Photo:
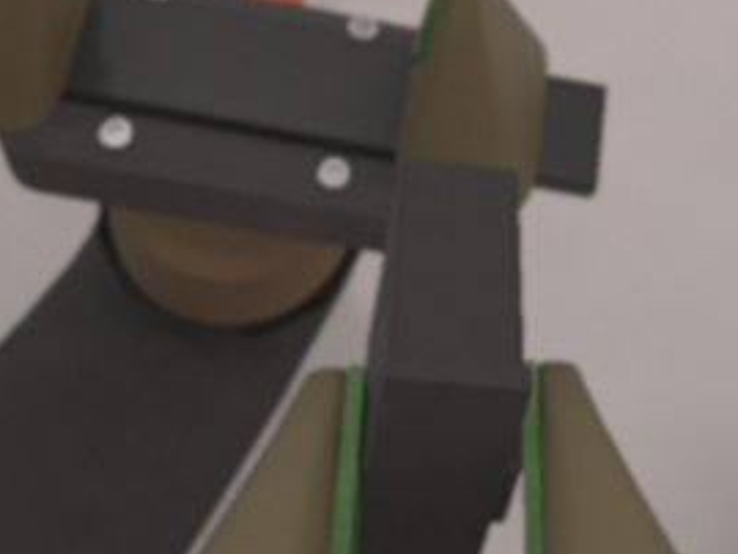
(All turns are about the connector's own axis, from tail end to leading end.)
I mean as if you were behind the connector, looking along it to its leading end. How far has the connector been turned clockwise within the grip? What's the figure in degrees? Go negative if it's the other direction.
11
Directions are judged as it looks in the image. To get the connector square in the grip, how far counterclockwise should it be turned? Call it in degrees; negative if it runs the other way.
11
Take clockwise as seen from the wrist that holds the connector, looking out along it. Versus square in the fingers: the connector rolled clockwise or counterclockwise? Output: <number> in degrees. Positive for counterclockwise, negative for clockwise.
-11
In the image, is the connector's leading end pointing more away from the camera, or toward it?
Away
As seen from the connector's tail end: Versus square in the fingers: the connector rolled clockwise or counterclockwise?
Clockwise
